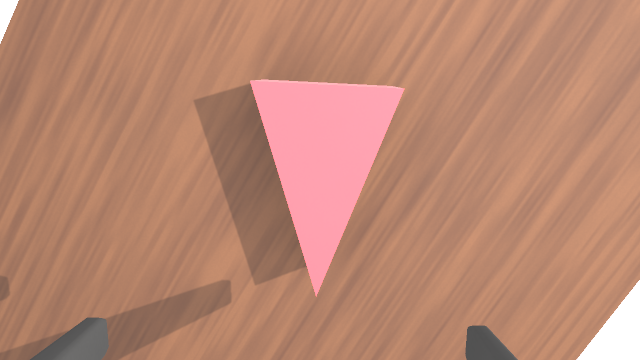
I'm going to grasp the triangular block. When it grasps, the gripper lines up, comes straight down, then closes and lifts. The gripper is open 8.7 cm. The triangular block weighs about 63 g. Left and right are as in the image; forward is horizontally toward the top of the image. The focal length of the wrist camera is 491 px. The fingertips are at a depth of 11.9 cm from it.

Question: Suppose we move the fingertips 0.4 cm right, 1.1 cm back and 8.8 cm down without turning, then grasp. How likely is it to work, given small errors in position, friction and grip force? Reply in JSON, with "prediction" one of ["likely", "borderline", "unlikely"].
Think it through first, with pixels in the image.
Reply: Open fingertips: (210, 248) and (417, 252)
Their height above the table: 0.8 cm
Way in: clear.
The fingers overlap it by 2.6 cm from their tips.
Width at the pads: 0.7 cm
Once gripped, the pads press on it about 20° from head-on.
Weight: about 63 g
Center of mass: (323, 152), 4.3 cm horizontally from the middle of where it's gripped
The pads can hold that.
Answer: {"prediction": "likely"}
